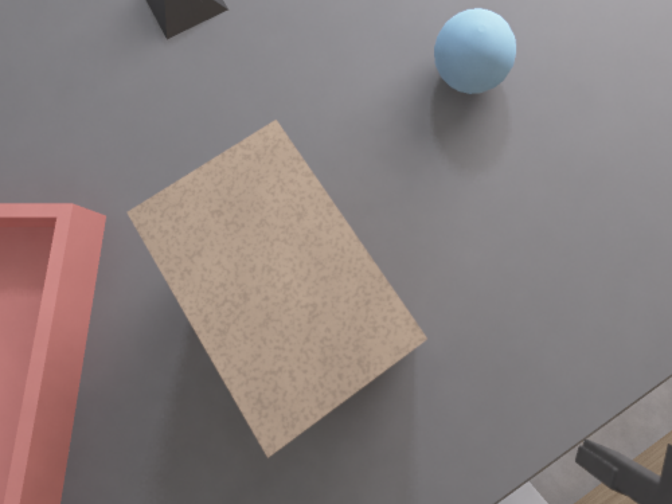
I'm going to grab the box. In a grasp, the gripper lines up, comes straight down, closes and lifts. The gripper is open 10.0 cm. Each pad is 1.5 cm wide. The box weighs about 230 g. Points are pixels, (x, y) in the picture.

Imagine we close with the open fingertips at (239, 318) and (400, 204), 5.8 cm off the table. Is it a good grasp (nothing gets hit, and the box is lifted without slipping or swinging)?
No.
